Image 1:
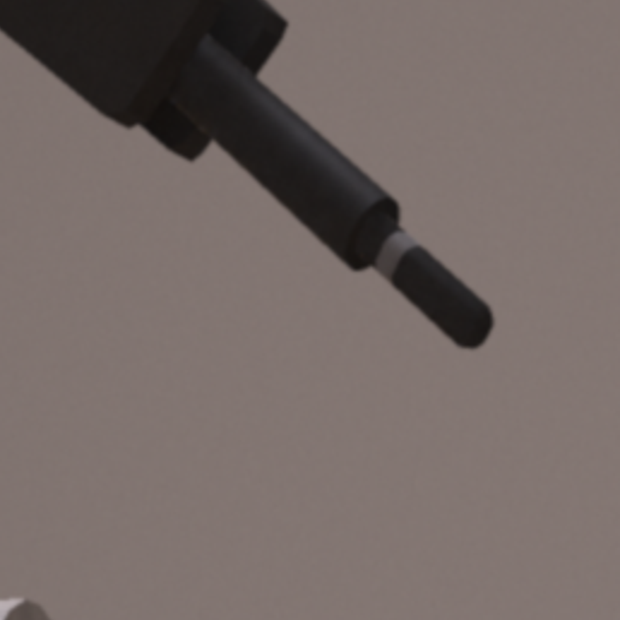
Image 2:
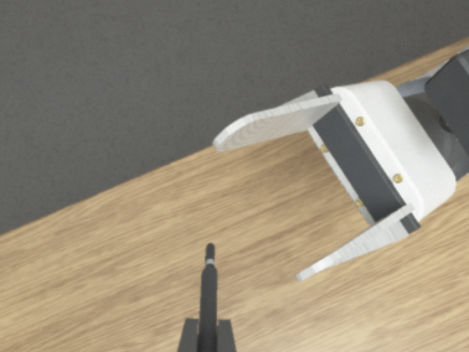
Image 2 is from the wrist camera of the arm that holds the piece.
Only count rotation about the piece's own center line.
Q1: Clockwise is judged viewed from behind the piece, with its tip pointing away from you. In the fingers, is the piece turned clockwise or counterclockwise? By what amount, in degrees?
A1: clockwise, 15 deg
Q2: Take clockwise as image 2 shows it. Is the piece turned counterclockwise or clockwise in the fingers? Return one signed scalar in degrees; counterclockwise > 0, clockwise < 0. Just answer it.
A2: -15
